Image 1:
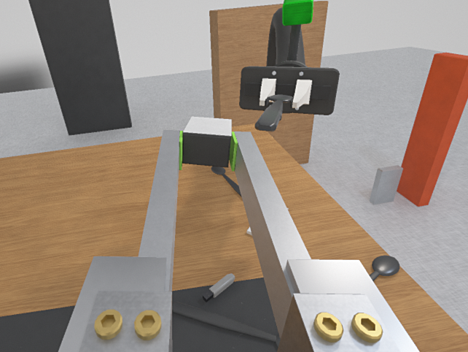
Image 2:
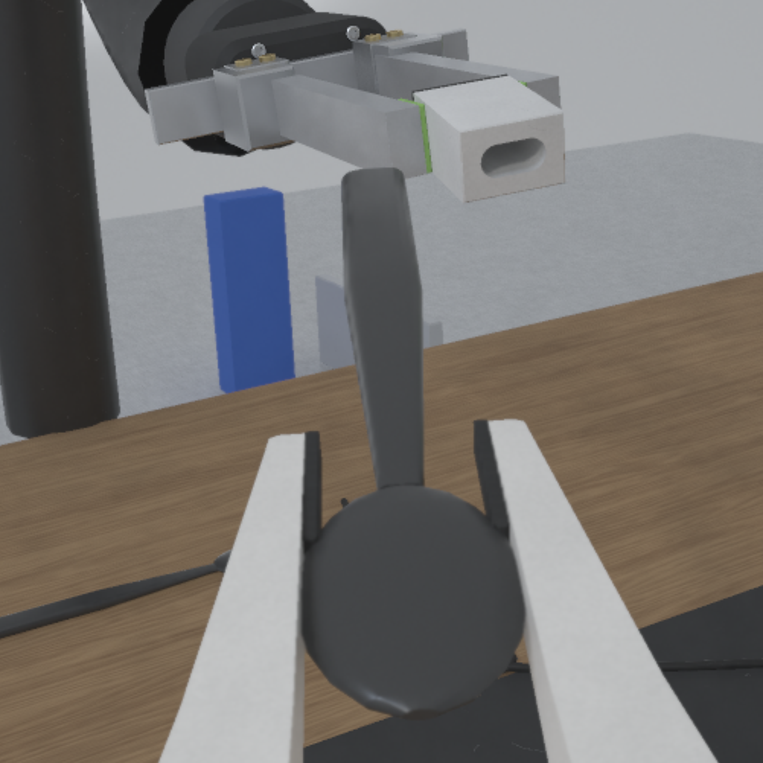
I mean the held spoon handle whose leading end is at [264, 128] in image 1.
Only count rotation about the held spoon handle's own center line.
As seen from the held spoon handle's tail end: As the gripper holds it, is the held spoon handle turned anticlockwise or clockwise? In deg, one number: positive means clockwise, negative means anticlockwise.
-1
